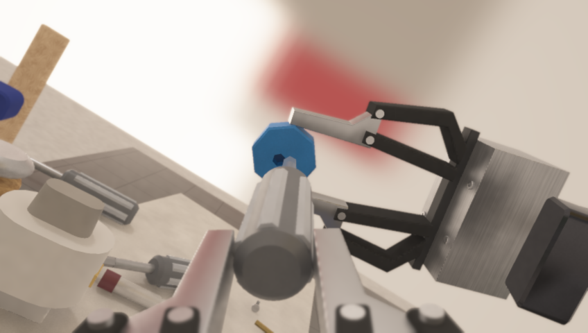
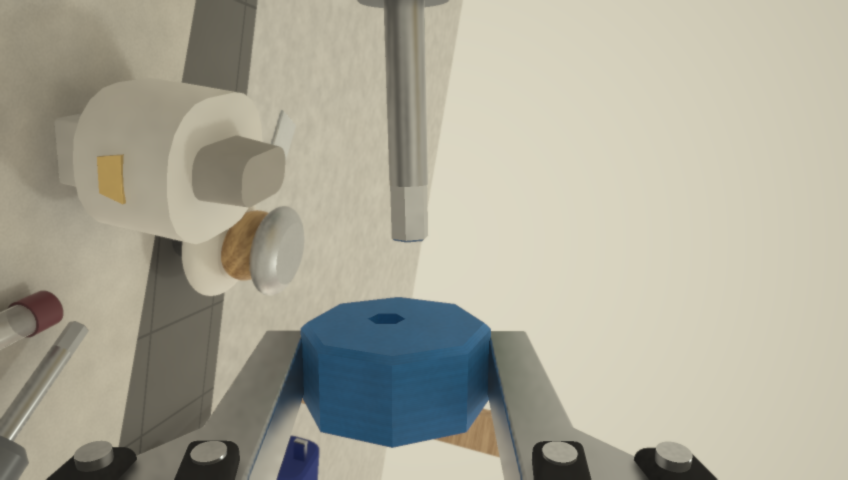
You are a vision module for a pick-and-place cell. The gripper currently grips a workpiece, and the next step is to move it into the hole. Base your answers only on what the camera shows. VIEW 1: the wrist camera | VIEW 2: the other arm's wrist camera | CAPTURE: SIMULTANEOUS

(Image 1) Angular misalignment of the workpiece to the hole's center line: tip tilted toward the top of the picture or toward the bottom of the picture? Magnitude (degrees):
1° up
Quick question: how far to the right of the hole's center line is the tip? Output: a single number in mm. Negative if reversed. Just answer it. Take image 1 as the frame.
6.4
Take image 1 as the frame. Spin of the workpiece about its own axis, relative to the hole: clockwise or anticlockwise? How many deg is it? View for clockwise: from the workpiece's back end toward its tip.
18° anticlockwise
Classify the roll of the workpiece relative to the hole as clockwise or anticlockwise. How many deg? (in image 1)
18° anticlockwise
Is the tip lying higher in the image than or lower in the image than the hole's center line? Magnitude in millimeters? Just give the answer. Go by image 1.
2.8 mm higher
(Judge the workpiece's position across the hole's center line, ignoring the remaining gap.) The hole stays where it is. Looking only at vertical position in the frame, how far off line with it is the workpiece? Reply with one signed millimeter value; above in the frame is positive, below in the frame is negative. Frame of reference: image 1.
+2.8 mm
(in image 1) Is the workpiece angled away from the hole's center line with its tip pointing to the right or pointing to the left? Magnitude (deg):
1° right
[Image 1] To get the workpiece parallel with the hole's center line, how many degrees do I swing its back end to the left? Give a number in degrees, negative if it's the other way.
-1
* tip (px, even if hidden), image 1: [290, 162]
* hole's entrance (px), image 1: [279, 159]
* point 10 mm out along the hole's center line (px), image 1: [278, 164]
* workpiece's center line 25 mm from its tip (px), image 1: [287, 177]
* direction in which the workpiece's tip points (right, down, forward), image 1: [0.04, -0.27, 0.96]
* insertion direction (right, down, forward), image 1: [0.02, -0.25, 0.97]
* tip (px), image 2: [410, 239]
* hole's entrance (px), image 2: [386, 318]
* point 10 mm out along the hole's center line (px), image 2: [386, 269]
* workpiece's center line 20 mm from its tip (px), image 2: [407, 128]
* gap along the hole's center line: 16.9 mm
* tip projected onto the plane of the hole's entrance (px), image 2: [410, 327]
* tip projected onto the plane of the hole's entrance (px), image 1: [290, 154]
